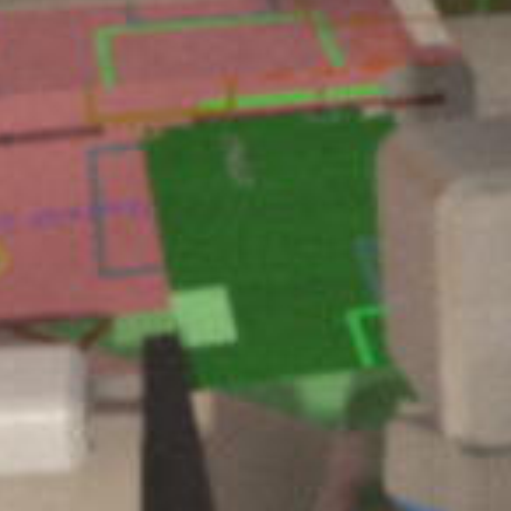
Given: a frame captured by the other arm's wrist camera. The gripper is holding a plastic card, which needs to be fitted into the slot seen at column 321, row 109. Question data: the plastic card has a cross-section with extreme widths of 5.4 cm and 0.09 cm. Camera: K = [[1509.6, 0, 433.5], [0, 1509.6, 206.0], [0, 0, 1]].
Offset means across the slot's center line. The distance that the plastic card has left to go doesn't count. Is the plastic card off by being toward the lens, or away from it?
Toward the lens, 3 mm.
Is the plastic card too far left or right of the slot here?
left
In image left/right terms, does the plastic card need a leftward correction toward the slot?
No
